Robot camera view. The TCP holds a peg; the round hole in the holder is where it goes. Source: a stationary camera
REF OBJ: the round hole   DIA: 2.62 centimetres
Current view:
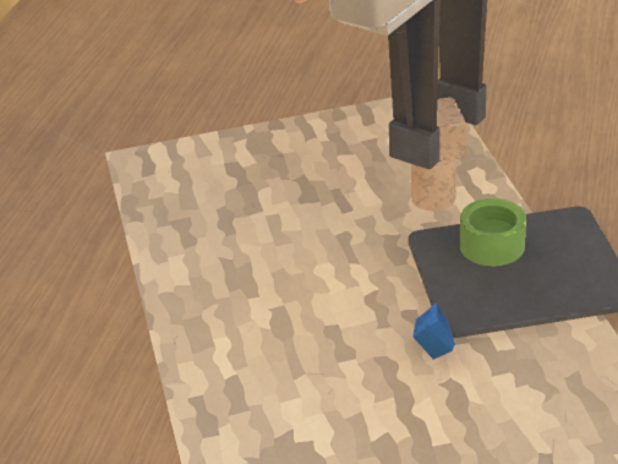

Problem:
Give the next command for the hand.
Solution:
Shift the peg 32.5 mm right and 1.4 mm closer to the camera. Then push it straight in.
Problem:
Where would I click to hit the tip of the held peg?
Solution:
(433, 198)
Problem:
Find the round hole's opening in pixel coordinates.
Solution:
(493, 216)
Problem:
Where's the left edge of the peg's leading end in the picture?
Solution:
(411, 198)
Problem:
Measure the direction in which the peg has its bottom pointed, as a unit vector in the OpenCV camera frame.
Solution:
[0.06, 0.78, 0.62]
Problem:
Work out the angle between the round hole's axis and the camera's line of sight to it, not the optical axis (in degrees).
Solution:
54°
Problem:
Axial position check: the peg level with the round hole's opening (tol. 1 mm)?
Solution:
No
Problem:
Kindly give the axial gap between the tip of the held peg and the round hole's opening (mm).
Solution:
10.9 mm
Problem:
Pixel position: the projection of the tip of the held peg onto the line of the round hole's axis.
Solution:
(493, 200)
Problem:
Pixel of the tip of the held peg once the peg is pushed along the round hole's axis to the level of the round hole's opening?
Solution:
(433, 214)
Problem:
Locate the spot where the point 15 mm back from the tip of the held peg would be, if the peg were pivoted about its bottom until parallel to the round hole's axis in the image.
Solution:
(433, 175)
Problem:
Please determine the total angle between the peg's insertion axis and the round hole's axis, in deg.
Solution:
1°
